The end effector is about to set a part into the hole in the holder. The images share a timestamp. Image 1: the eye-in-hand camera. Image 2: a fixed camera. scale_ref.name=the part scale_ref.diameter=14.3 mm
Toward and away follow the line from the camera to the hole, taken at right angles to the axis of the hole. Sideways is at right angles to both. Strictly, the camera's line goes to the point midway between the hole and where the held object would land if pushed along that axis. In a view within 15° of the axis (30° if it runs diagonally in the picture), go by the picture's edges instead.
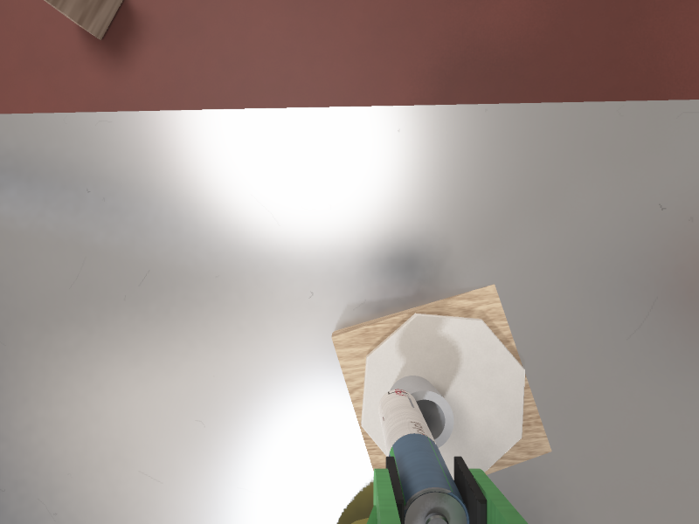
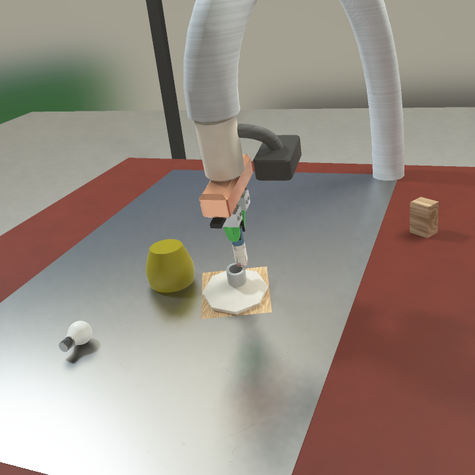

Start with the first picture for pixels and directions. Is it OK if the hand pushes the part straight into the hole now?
Not yet. Swing the part's rear end 3.0 degrees right and 2.2 degrees to the near side, pivoting on its tip. Shift the part 6.5 mm right and 9.2 mm to the far side. Then guide it straight in.
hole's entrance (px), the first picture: (424, 421)
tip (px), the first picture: (397, 408)
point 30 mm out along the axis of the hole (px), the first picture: (454, 471)
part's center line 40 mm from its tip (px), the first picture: (424, 487)
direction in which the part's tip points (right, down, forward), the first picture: [0.00, 0.00, 1.00]
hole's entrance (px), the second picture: (235, 268)
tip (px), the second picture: (242, 263)
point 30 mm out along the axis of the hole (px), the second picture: (232, 248)
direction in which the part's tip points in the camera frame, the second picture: [0.15, 0.81, 0.57]
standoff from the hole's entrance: 0.8 mm
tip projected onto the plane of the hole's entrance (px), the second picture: (242, 263)
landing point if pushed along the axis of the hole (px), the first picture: (397, 407)
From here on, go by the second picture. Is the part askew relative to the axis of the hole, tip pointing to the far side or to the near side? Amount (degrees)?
near side, 2.7 degrees
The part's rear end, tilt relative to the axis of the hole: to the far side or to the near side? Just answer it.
far side
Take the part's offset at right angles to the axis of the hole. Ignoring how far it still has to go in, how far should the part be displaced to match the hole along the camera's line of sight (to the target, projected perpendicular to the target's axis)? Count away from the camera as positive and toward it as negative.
-7.6 mm
